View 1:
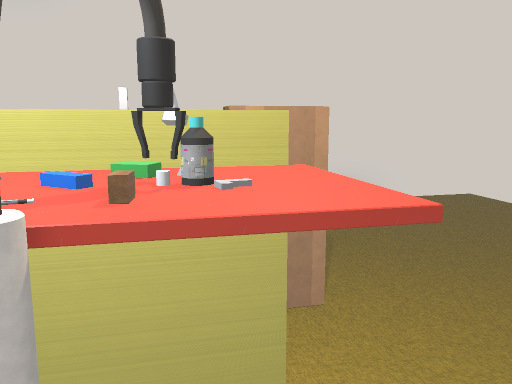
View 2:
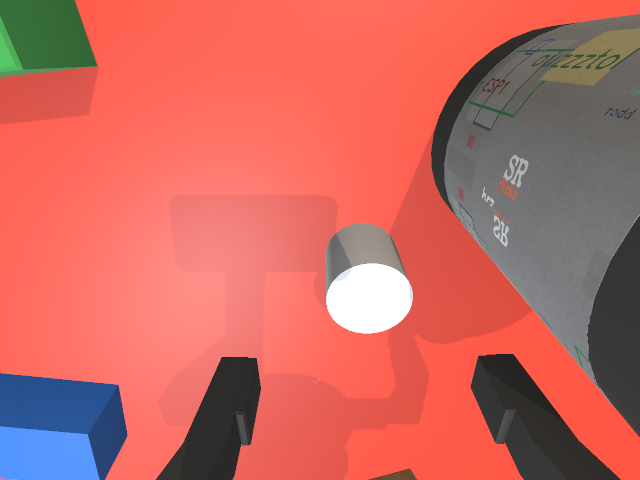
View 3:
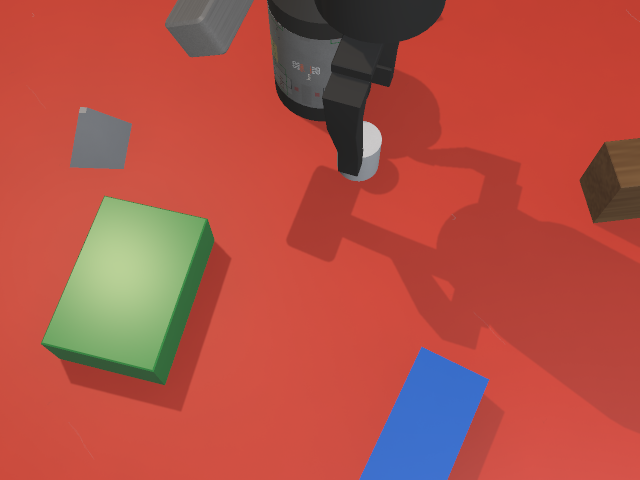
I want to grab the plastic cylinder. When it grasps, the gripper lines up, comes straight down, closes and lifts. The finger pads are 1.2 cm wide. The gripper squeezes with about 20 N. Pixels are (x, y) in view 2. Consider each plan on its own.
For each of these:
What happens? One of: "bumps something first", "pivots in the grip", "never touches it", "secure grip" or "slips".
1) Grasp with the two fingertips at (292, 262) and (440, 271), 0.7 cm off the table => secure grip
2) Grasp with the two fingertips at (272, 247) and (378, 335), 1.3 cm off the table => slips
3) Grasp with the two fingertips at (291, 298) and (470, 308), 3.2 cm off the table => never touches it
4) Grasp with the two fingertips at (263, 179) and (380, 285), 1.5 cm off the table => bumps something first
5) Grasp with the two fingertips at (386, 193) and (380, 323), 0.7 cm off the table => secure grip
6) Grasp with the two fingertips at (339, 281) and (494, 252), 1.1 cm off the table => bumps something first
